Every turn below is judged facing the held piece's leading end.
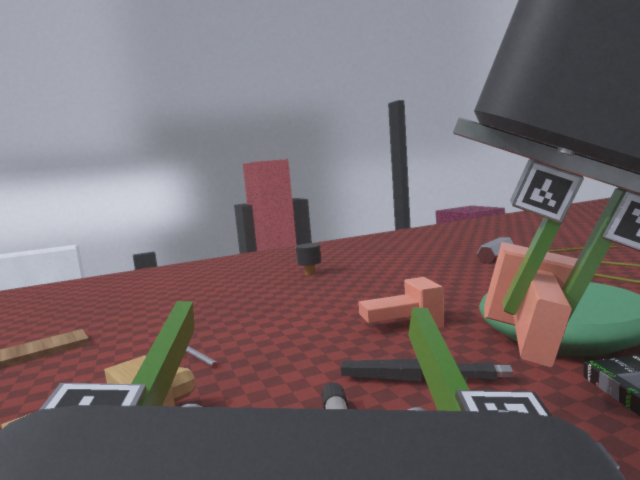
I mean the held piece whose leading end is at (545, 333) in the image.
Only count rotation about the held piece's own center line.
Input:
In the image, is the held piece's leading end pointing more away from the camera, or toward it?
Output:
toward
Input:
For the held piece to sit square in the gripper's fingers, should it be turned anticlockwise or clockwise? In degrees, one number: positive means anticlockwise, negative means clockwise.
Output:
-8.9
